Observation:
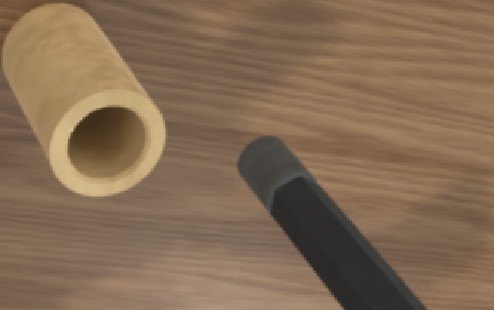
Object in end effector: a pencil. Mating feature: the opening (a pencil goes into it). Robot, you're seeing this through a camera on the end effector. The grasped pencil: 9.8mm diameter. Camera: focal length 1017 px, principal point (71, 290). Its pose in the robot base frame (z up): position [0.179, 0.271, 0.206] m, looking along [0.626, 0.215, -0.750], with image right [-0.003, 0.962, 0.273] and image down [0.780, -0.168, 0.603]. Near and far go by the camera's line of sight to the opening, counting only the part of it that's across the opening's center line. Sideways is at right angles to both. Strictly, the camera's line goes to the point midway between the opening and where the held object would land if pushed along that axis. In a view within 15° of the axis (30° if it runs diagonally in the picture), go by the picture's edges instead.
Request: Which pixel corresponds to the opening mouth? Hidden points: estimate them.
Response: (108, 145)
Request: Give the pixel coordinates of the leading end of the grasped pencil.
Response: (260, 156)
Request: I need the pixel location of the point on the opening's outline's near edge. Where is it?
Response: (86, 117)
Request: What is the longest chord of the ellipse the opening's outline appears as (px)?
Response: 83
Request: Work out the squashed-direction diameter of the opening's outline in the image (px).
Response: 67
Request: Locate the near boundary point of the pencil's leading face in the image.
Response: (251, 143)
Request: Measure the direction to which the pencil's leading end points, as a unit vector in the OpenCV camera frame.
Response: [-0.27, -0.60, 0.75]
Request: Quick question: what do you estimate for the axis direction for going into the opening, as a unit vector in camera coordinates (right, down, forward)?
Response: [-0.27, -0.60, 0.75]
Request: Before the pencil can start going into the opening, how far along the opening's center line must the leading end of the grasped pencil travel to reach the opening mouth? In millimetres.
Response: 18.4 mm
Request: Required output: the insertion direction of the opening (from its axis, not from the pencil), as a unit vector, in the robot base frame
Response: [0.00, 0.00, -1.00]
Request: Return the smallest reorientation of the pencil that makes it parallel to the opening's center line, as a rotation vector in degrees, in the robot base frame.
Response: [0, 0, 0]
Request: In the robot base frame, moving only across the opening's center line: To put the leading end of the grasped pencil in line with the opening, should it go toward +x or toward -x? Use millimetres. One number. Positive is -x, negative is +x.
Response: -4.3
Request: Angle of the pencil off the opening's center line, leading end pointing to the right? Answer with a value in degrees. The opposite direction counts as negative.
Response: 0
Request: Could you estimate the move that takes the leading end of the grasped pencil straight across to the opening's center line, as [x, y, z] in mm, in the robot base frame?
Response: [4.3, -23.4, 0.0]
